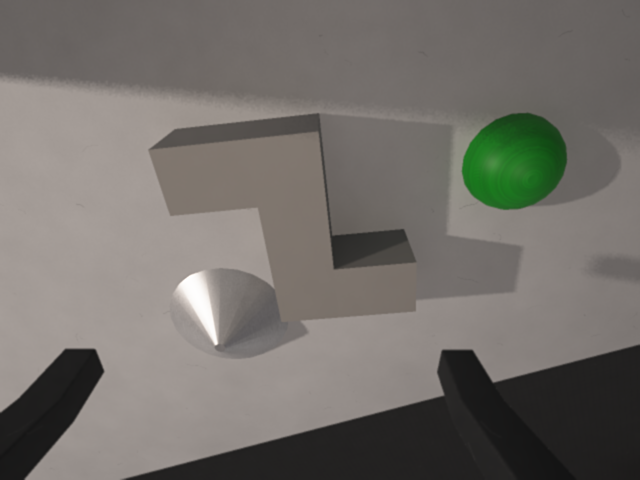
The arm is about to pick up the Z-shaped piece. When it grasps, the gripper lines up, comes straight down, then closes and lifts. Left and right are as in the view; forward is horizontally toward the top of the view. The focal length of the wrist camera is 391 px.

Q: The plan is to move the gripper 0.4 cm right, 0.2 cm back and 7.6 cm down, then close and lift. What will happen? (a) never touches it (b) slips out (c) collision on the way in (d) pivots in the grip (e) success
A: e
